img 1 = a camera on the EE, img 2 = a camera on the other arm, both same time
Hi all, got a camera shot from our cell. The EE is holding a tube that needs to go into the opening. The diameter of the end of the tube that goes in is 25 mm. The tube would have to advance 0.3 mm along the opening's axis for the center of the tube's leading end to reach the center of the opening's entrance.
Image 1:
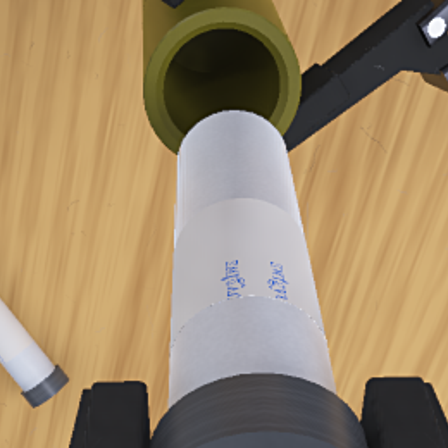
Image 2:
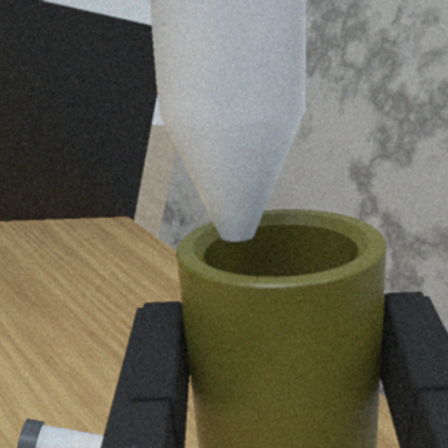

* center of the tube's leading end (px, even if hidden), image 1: (228, 126)
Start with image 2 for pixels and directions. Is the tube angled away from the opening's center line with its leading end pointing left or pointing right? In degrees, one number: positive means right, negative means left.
-1
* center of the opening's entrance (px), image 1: (222, 92)
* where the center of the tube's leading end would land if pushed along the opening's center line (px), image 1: (228, 126)
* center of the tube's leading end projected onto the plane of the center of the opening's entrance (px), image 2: (237, 237)
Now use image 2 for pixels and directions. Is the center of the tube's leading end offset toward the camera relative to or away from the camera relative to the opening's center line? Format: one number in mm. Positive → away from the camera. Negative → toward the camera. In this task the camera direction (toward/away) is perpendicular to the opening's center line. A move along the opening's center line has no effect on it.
3
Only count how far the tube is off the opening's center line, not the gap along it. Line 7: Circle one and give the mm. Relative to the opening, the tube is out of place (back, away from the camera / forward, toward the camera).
Back, away from the camera, 3 mm
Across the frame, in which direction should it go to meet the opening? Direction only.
right
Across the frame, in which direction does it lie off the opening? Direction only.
left
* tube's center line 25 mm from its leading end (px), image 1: (232, 170)
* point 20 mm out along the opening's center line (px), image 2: (276, 129)
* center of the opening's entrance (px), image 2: (279, 241)
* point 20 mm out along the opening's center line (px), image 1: (228, 124)
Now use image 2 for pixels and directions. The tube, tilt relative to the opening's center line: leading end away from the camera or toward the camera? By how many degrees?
2 degrees toward
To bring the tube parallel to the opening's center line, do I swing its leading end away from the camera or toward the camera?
away
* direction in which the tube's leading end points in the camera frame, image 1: [0.03, -0.65, 0.76]
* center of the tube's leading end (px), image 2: (237, 236)
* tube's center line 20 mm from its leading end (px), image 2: (232, 126)
